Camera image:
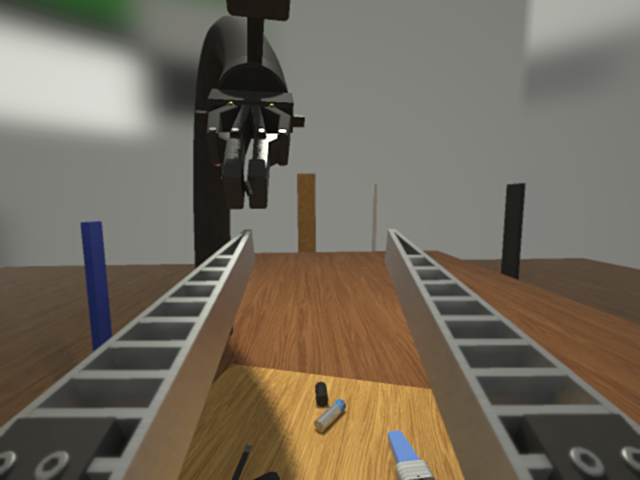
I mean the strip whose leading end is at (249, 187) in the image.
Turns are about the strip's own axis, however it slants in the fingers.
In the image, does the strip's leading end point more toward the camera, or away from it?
Toward
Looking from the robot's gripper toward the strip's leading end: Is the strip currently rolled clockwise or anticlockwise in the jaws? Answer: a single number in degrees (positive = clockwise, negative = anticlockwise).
18
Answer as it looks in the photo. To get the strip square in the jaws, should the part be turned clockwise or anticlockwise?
Clockwise
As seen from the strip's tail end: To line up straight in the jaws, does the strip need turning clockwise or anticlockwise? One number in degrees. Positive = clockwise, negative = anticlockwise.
-18
